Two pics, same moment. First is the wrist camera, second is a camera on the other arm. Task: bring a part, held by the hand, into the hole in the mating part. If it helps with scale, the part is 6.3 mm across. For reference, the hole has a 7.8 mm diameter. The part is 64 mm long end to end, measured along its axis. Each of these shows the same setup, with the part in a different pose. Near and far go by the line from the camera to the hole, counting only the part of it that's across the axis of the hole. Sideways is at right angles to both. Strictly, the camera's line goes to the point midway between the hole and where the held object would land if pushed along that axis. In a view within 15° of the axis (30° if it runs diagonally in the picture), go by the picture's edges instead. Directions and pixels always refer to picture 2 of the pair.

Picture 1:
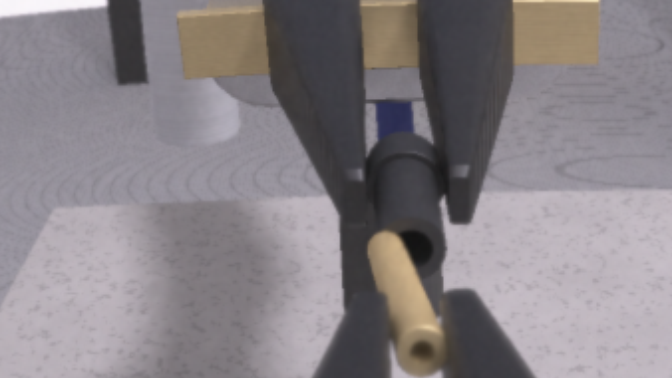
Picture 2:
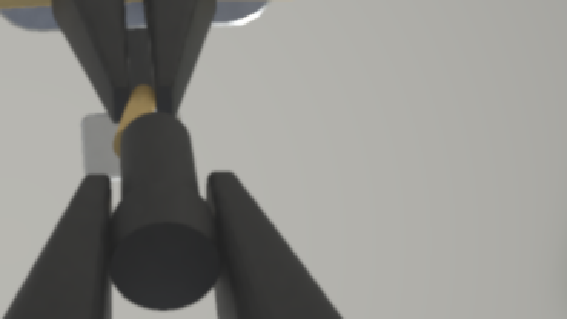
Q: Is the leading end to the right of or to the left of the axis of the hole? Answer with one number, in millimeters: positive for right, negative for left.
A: -4.6
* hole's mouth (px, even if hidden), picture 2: (155,143)

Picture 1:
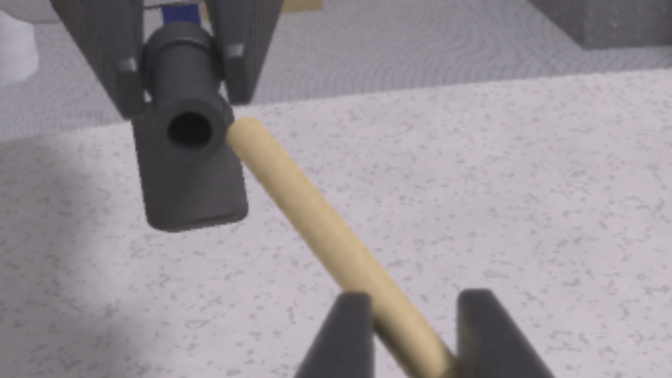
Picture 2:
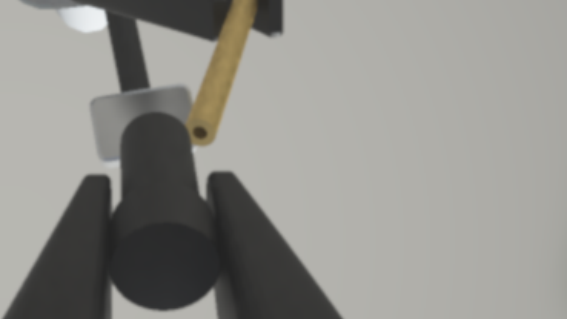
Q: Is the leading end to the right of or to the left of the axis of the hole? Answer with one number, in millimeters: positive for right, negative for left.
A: 8.4
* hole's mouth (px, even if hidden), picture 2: (155,143)

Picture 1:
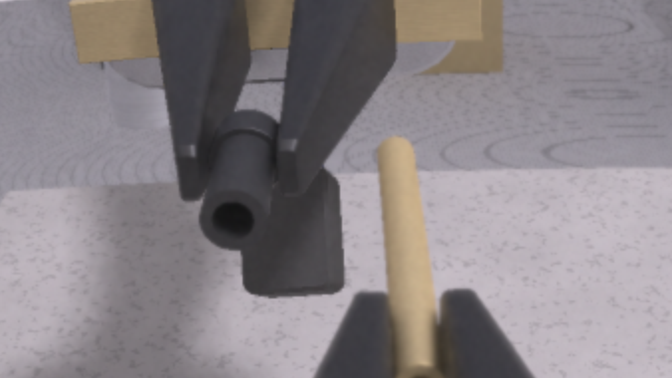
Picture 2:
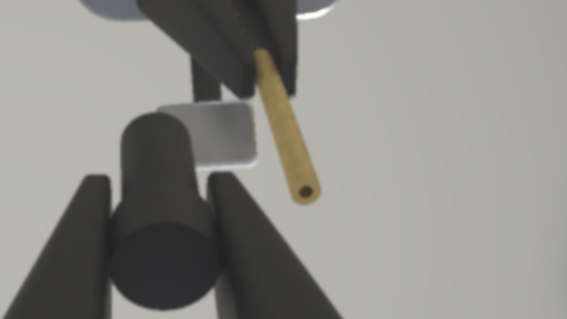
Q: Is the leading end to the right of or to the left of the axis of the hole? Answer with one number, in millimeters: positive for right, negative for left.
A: 25.3
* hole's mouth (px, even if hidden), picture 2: (155,143)
